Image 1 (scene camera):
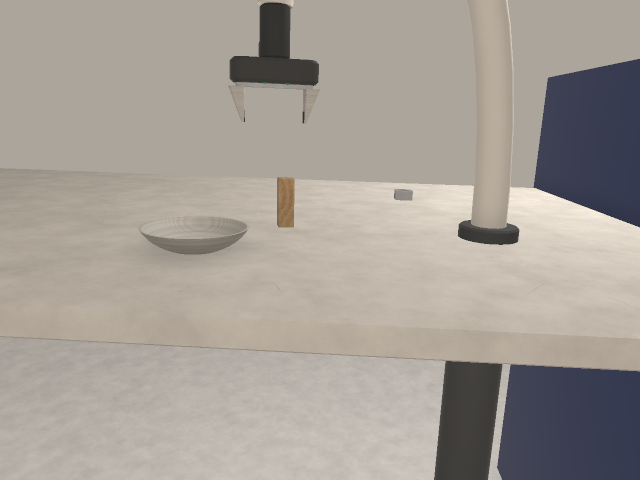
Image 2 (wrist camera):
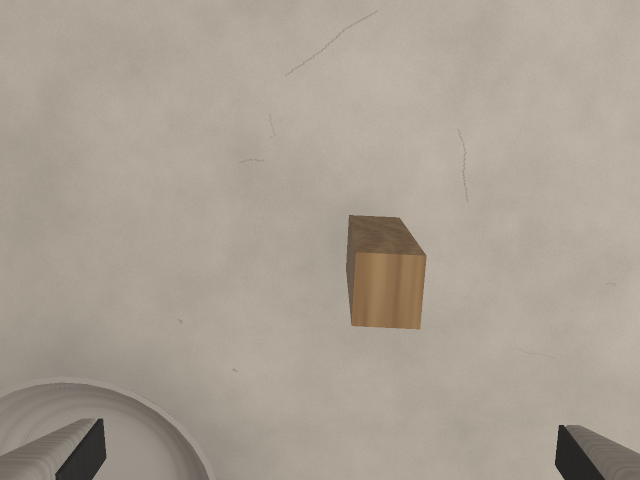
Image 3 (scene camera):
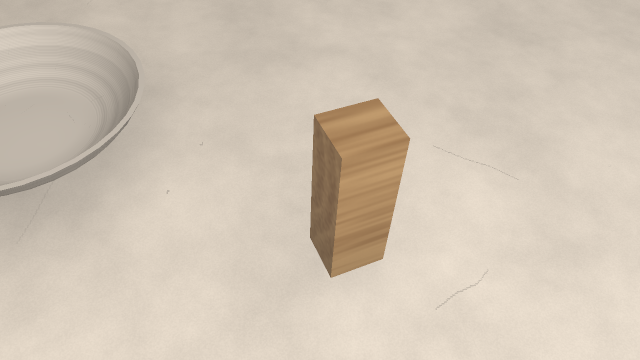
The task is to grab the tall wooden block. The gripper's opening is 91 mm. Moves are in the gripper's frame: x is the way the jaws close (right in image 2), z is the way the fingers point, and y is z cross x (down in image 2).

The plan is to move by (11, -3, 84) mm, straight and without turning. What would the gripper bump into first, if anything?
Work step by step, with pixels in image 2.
Path of the gripper's tip: (329, 441) to (362, 298)
Height above the table: 164 mm to 80 mm
Nothing is in the way.
Answer: Nothing
